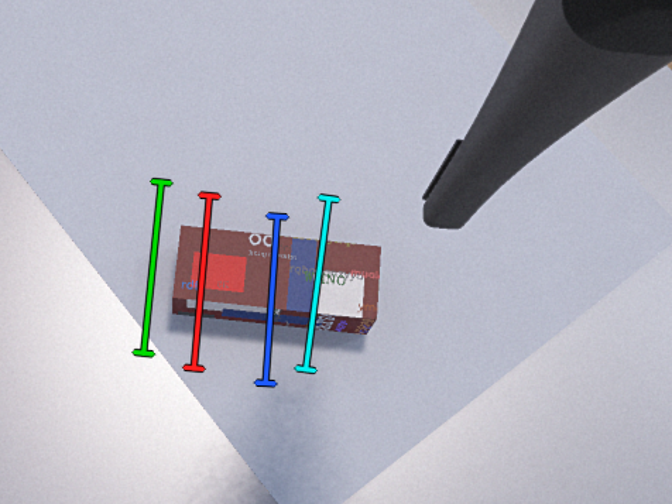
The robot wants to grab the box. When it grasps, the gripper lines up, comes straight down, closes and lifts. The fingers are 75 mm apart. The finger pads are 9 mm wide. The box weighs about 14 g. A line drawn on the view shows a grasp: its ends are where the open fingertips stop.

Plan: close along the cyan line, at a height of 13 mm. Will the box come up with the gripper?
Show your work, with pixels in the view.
Open fingertips: (305, 369) and (328, 198)
Way in: clear.
The fingers overlap it by 9 mm from their tips.
Width at the pads: 31 mm
Once gripped, the pads press on it head-on.
Weight: about 14 g
Center of mass: (274, 280), 17 mm horizontally from the middle of where it's gripped
The pads can hold that.
Answer: Yes
